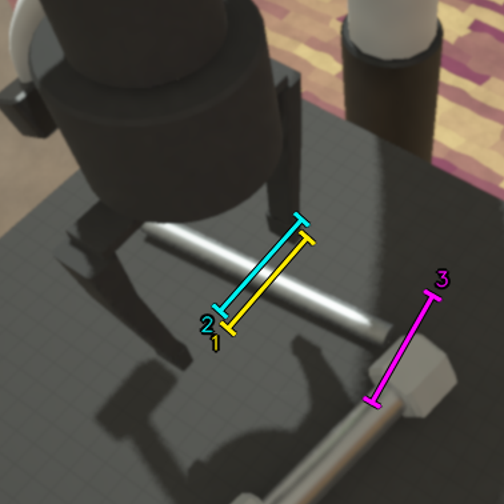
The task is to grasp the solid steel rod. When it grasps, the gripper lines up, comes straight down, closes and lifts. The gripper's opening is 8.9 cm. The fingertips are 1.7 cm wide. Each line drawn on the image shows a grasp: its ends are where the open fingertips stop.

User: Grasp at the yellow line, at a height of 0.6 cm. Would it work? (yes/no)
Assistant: yes
